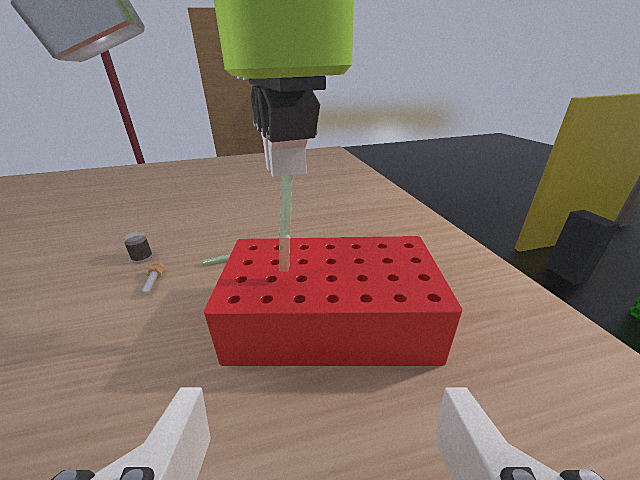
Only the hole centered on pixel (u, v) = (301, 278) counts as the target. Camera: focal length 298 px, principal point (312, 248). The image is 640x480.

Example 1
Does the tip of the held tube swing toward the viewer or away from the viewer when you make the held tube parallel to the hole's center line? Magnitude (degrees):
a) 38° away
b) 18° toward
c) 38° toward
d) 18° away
d

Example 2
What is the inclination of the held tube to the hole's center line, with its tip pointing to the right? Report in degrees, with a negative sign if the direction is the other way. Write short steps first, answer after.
Tip at (283, 270)
50 mm back along its center line: (285, 204)
If it were straight, that would be at (277, 210)
The difference has a component of 8.2 px to the right
At about 1.43 px/mm, that's 8.2 / 1.43 = 5.7 mm
Its rear end leans asin(5.7 / 50) = 7° that way, so its tip points to the left
Answer: -7

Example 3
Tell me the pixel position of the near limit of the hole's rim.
(301, 281)

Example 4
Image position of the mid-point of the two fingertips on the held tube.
(285, 170)

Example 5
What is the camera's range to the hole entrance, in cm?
23.5 cm

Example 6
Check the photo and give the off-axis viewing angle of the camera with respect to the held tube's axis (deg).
73°

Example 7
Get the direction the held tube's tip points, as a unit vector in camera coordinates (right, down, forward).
[-0.05, 0.97, 0.22]

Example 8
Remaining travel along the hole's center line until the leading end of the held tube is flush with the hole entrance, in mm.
8.9 mm

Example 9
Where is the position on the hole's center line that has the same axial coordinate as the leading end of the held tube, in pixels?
(300, 269)

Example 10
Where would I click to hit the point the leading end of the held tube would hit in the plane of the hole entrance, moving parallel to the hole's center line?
(284, 279)
